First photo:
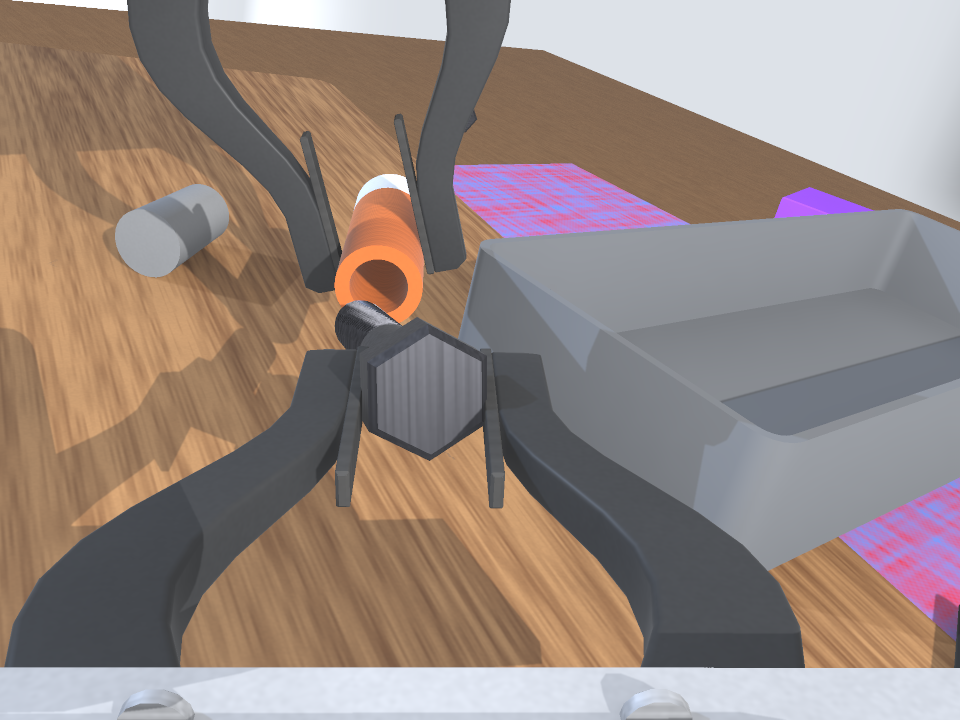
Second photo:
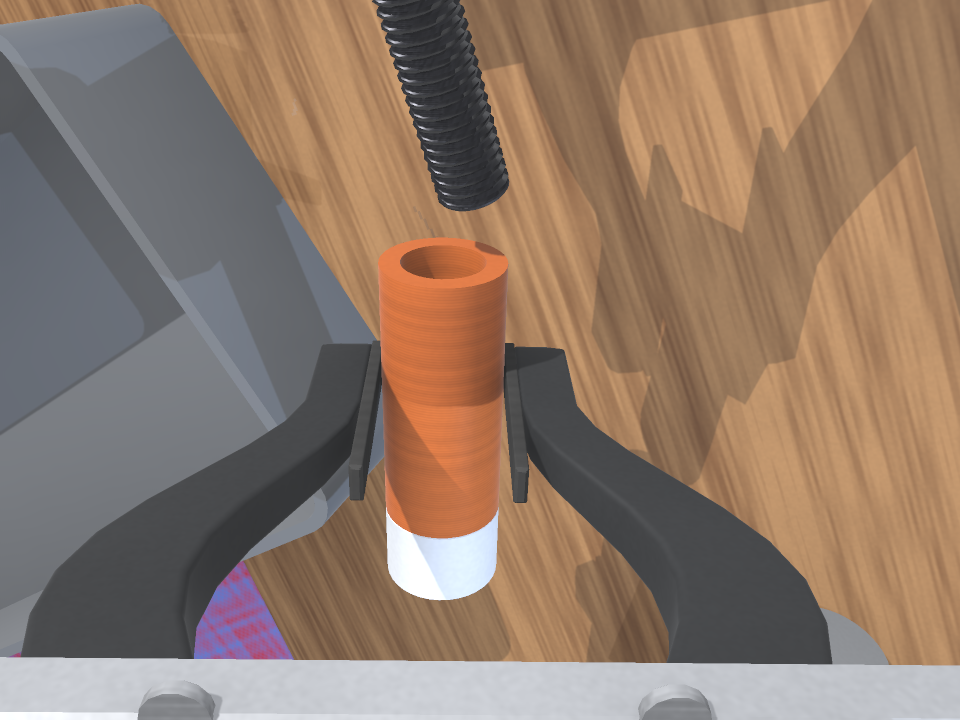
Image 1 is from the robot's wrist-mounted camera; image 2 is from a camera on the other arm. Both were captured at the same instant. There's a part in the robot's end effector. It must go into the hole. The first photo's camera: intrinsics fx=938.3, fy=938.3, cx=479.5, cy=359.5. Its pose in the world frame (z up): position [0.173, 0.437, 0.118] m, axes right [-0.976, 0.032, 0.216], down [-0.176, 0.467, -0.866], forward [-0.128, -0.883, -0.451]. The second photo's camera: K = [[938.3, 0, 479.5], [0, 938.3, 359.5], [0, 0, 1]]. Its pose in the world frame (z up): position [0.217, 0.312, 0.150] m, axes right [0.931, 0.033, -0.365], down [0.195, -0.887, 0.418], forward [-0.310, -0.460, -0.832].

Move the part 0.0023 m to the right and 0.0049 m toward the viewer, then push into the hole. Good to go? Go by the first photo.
No. Swing the part's tail end 9.7° to the left and 18.0° away from the viewer, pivoting on its tip. Then make that move, and slide it straight in.
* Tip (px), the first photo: [359, 325]
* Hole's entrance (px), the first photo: [378, 287]
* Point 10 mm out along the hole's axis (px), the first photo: [375, 306]
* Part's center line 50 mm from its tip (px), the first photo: [410, 375]
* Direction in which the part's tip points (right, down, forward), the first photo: [-0.26, -0.18, 0.95]
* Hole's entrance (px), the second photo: [443, 261]
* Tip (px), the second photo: [474, 191]
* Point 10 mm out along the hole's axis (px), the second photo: [443, 189]
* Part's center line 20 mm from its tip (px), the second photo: [432, 50]
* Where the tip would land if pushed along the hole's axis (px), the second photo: [473, 251]
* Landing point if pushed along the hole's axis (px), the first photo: [363, 307]
